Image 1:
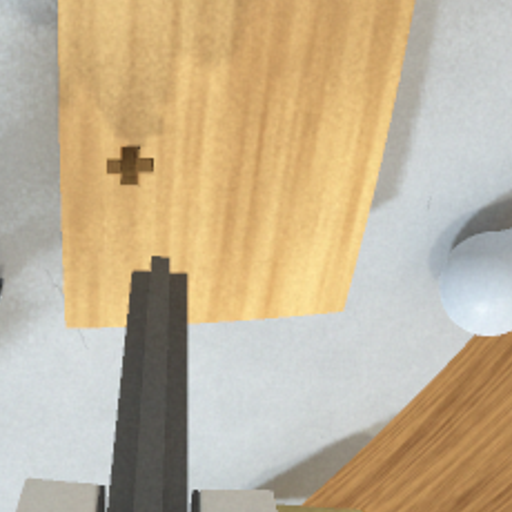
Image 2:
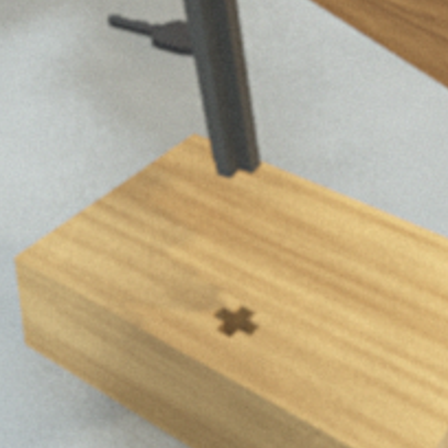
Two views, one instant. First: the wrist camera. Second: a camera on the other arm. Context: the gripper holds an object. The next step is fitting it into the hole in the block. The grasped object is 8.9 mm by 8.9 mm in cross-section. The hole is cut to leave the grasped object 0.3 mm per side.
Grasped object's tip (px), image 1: (159, 279)
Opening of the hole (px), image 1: (130, 166)
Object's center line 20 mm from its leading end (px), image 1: (155, 360)
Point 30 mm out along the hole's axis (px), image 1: (144, 266)
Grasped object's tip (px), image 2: (237, 163)
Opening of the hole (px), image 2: (236, 320)
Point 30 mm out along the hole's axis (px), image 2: (245, 204)
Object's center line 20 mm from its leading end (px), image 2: (221, 71)
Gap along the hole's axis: 37 mm
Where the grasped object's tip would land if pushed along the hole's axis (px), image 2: (226, 308)
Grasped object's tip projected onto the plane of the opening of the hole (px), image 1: (138, 152)

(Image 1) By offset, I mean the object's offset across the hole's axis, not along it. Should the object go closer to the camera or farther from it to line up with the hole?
Farther

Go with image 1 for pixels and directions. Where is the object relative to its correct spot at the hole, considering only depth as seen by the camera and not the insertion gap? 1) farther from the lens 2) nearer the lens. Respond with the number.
2

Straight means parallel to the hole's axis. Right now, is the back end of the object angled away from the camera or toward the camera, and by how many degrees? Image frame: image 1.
Toward the camera, 9 degrees

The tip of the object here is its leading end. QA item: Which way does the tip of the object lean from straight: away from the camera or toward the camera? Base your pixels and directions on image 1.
The tip leans 9° away from the camera.

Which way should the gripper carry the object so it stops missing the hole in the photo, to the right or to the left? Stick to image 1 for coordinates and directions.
It should carry it to the left.

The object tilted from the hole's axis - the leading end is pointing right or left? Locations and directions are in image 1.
Right

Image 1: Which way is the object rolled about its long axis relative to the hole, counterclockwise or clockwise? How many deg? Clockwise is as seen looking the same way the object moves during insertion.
0°

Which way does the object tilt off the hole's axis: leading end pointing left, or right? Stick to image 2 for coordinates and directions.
Right

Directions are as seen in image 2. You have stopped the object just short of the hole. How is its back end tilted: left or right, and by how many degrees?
Left, 11°
